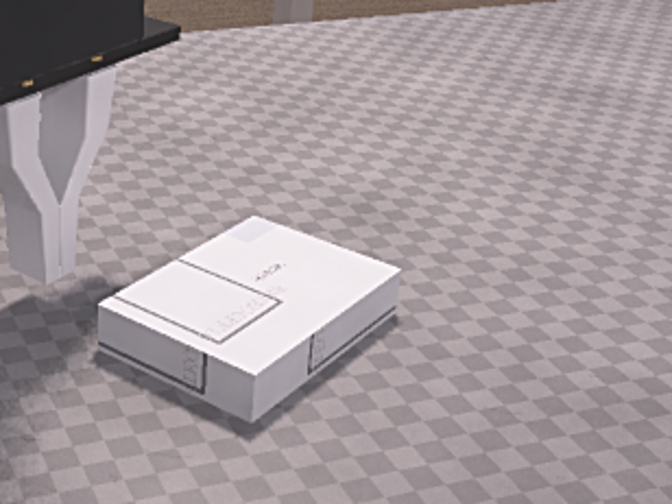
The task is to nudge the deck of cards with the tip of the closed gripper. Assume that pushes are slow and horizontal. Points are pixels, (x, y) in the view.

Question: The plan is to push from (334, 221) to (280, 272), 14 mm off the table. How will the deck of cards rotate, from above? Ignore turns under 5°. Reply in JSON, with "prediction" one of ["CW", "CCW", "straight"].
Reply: {"prediction": "straight"}
